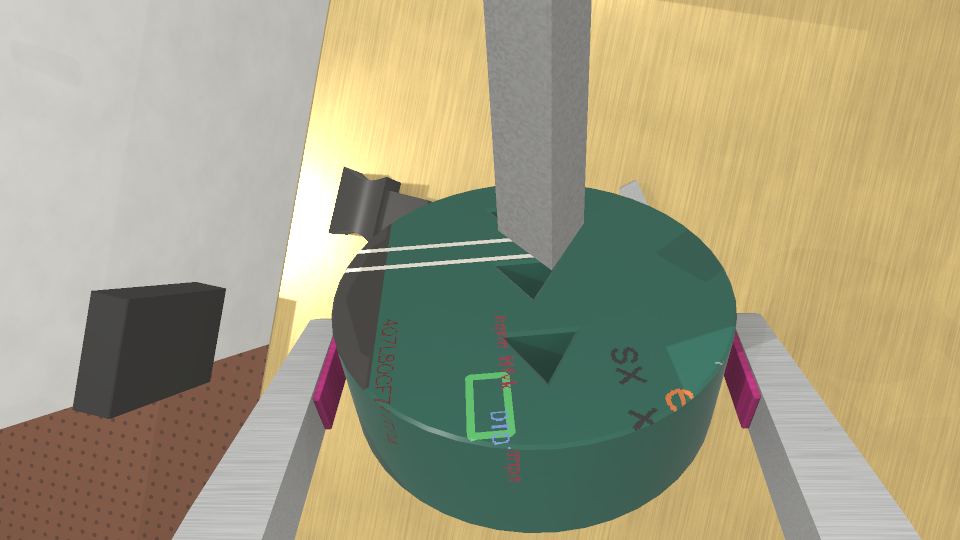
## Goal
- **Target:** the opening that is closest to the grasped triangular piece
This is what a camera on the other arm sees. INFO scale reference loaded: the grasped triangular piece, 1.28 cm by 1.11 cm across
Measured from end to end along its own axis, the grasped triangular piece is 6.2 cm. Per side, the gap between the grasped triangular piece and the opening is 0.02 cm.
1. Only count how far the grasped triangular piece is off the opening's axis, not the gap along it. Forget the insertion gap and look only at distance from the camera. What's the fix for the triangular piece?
Move it away from the camera.

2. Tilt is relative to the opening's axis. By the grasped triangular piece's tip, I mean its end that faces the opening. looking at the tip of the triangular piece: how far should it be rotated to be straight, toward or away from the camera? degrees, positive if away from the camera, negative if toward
+2.1°

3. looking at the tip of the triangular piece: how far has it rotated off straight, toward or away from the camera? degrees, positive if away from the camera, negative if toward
-2.1°
